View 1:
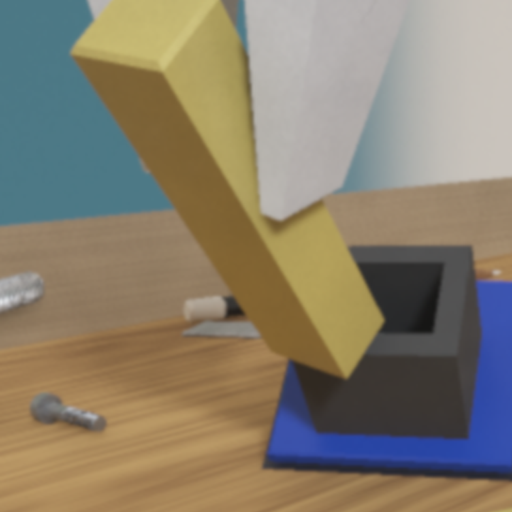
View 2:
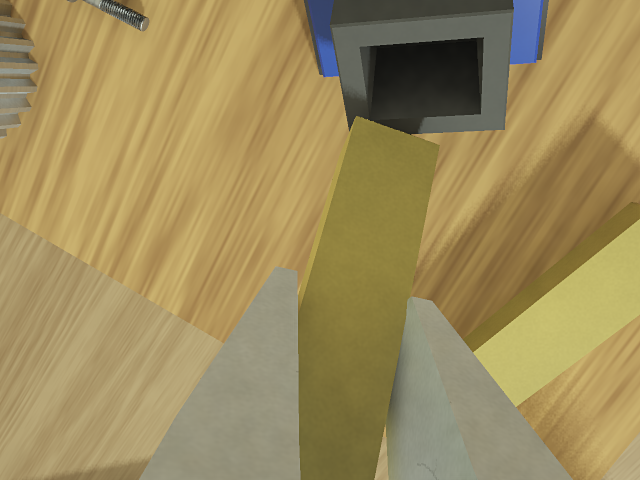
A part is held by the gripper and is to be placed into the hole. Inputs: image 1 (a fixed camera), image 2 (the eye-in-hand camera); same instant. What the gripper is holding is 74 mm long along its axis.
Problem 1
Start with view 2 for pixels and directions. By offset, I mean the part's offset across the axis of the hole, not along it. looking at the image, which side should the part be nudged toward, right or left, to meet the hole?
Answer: right
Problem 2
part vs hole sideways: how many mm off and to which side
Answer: 6.1 mm, left
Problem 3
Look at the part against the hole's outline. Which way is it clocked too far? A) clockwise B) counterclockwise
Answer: A
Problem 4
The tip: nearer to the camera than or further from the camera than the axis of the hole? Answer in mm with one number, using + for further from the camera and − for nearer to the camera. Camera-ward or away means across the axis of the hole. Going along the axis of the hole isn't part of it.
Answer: 14.1
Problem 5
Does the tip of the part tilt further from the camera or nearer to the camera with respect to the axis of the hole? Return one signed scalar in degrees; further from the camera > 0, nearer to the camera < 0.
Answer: -5.3
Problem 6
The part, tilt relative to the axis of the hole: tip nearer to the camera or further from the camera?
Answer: Nearer
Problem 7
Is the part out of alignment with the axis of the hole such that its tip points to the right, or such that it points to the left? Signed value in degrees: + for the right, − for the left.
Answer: 8.1
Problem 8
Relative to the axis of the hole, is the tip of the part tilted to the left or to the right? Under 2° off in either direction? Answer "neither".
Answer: Right
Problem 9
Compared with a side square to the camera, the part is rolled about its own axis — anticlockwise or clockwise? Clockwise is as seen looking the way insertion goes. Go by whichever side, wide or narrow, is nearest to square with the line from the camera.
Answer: Clockwise
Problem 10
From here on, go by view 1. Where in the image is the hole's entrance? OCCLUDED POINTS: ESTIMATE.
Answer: (381, 296)
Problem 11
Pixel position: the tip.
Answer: (328, 339)
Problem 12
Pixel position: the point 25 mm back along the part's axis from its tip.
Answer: (278, 254)
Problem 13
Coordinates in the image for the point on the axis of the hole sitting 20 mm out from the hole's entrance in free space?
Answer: (365, 221)
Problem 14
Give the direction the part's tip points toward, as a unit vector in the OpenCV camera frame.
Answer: [0.34, 0.49, 0.80]
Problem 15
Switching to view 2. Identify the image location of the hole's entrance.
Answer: (422, 81)
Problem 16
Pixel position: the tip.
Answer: (388, 147)
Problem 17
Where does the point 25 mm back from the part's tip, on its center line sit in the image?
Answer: (363, 248)
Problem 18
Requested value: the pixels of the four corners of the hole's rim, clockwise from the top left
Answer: (359, 46), (483, 37), (481, 114), (370, 120)
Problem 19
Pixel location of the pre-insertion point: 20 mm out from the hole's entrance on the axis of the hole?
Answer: (420, 156)
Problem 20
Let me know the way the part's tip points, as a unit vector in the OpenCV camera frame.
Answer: [0.24, -0.83, 0.50]
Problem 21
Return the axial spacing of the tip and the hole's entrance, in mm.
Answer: 3.5
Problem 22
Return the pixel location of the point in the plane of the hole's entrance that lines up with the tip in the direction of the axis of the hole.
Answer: (389, 135)
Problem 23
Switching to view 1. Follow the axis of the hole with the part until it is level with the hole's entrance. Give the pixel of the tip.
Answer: (332, 351)
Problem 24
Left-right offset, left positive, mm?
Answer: 11.6 mm
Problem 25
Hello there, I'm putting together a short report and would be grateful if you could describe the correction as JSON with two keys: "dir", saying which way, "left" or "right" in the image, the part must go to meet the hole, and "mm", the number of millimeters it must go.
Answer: {"dir": "right", "mm": 11.6}
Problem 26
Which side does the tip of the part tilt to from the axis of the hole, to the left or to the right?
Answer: Right
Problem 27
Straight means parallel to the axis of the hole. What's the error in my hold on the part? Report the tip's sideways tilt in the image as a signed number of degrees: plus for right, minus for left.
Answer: 9.6°
